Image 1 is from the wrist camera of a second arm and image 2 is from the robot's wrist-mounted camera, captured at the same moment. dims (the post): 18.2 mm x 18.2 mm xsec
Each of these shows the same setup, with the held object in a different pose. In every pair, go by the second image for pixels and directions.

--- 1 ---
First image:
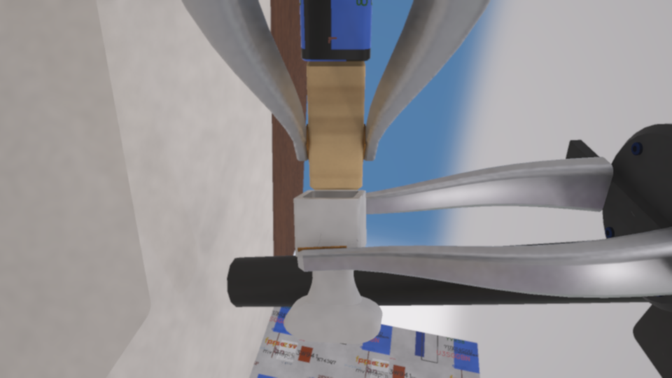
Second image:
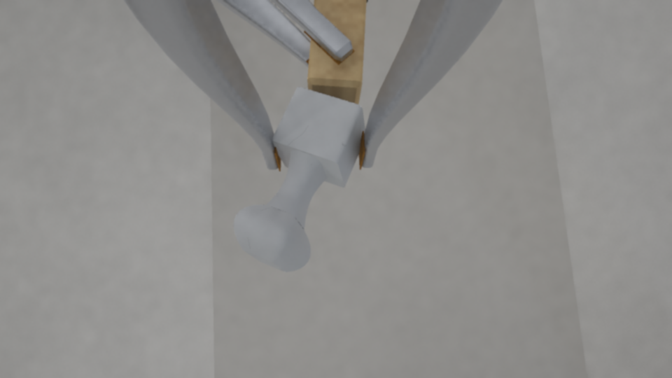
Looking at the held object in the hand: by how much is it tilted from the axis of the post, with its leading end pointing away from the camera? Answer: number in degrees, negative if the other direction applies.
1

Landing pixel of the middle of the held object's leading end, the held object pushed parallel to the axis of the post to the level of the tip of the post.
(334, 98)

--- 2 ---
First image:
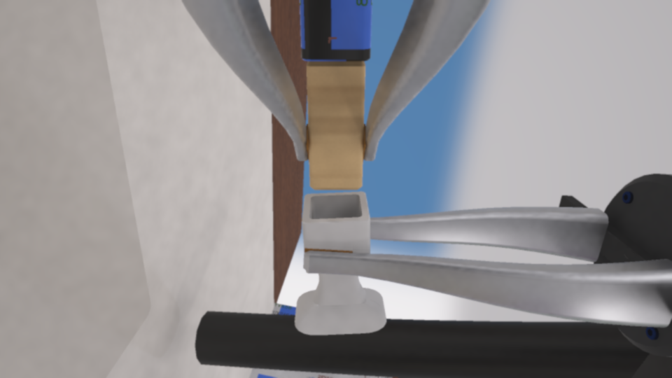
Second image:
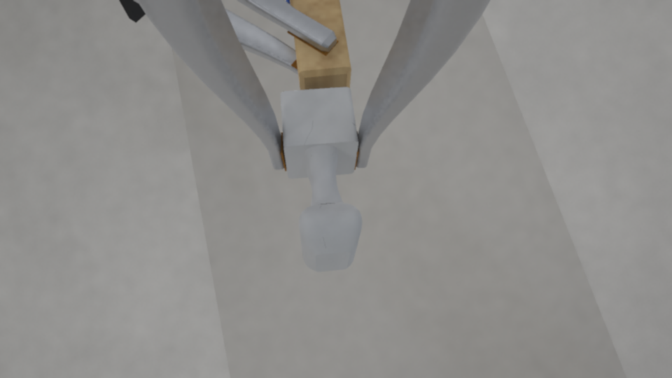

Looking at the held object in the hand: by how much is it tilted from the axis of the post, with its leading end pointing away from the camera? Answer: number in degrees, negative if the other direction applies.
2

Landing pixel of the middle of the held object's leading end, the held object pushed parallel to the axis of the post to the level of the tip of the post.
(313, 89)

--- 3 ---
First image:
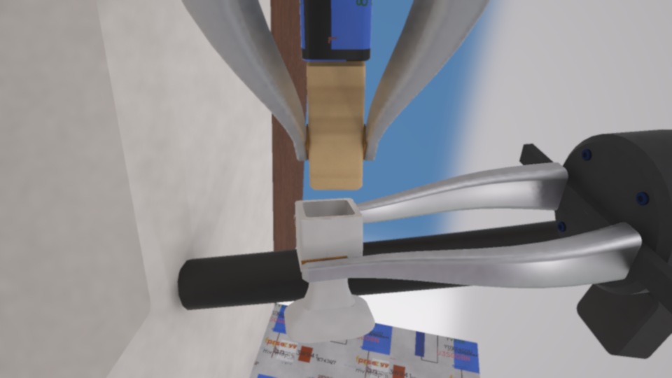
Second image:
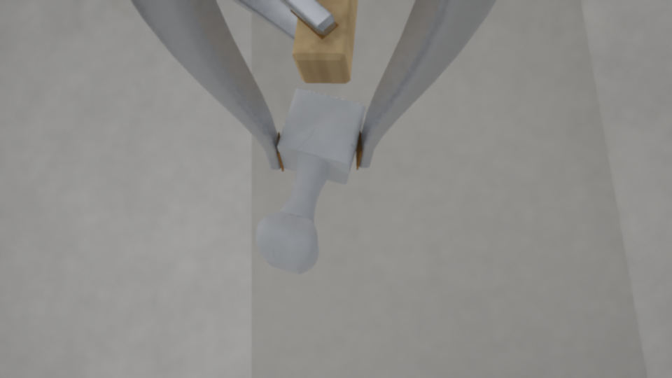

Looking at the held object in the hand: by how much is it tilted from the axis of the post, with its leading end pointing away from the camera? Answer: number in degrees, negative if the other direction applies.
-2

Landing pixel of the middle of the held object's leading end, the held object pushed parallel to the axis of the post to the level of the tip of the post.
(334, 77)

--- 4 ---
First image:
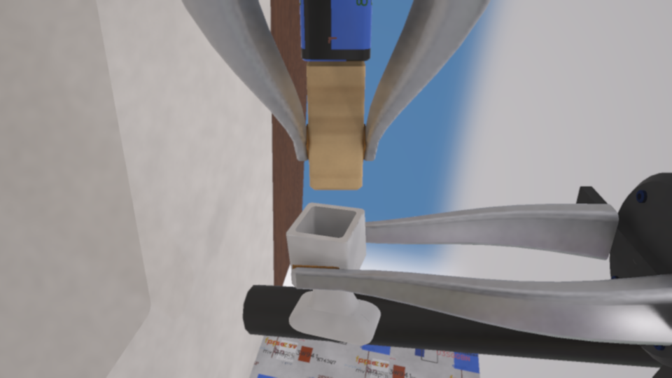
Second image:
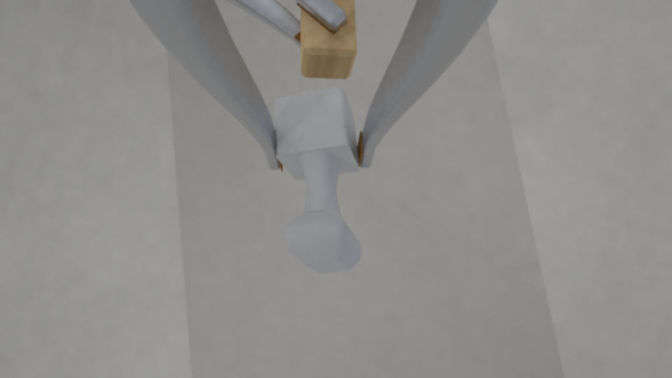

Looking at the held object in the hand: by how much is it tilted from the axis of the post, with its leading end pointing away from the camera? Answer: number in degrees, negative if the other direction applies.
3

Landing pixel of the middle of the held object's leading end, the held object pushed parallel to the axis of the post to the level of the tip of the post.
(315, 72)

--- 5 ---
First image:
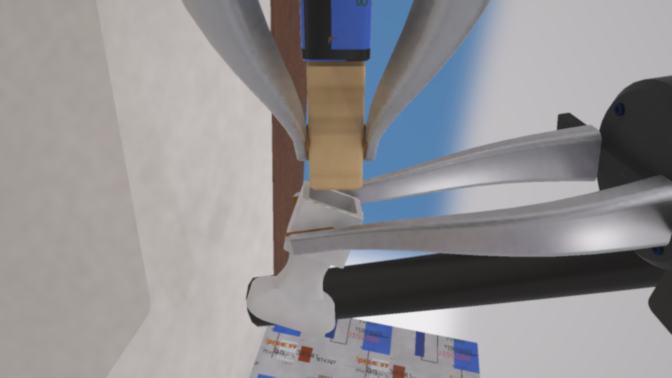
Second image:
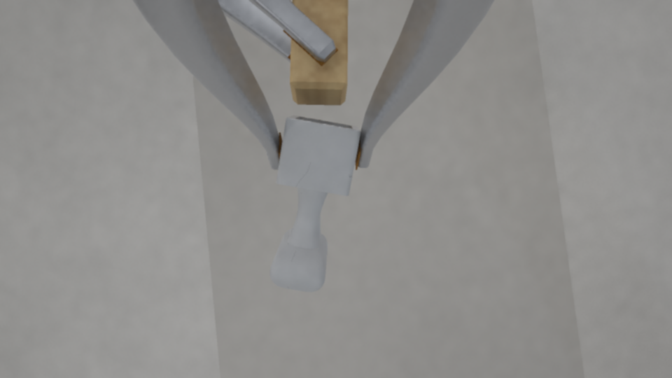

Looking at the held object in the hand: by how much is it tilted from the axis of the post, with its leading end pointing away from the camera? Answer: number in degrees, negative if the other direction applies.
-20

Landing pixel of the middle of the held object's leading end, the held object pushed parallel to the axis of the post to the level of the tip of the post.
(325, 98)

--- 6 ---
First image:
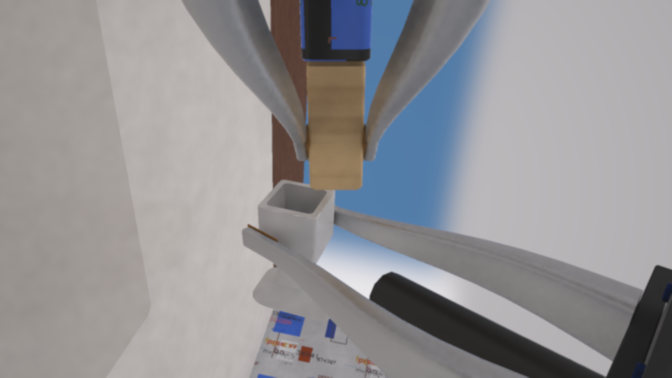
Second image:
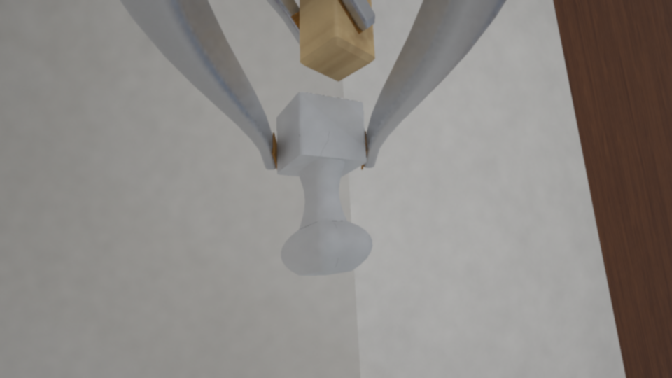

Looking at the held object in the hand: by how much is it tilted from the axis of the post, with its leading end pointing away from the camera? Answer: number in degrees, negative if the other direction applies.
-4

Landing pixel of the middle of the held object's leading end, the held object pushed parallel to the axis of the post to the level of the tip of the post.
(318, 87)
